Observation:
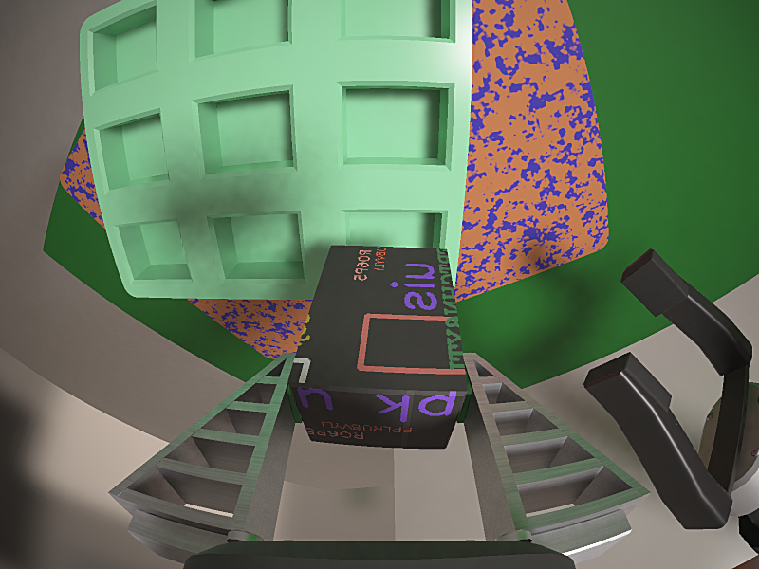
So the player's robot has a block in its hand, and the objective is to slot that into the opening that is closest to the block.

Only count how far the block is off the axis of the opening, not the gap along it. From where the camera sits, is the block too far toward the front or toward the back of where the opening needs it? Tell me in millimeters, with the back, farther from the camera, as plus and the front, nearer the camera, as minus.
+2 mm
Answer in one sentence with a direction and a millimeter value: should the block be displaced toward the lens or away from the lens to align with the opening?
It should be displaced 2 mm toward the lens.
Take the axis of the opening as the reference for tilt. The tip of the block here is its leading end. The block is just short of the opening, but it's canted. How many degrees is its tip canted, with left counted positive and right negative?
-5°
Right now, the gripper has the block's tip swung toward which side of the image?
Right
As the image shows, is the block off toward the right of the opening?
No
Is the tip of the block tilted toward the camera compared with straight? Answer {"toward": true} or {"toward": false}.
{"toward": true}
